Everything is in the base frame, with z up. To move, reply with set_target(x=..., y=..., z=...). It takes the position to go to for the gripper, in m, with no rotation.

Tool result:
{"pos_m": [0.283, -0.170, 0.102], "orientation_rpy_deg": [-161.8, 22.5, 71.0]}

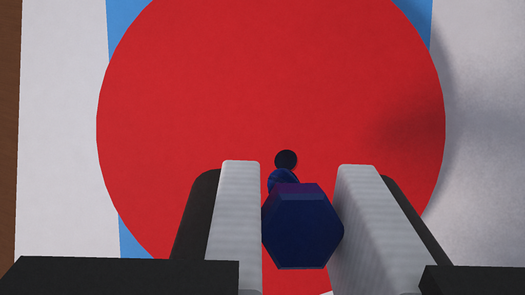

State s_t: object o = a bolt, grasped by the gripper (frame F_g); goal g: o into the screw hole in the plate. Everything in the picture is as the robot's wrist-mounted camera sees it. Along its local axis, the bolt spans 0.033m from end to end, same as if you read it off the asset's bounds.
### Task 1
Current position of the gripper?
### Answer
[0.283, -0.170, 0.102]
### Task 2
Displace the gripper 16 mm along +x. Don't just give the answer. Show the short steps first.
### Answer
Now at [0.283, -0.170, 0.102]
Move by [0.016, 0.000, 0.000]
x: 0.283 + 0.016 = 0.299
y: -0.170 + 0.000 = -0.170
z: 0.102 + 0.000 = 0.102
So: set_target(x=0.299, y=-0.170, z=0.102)
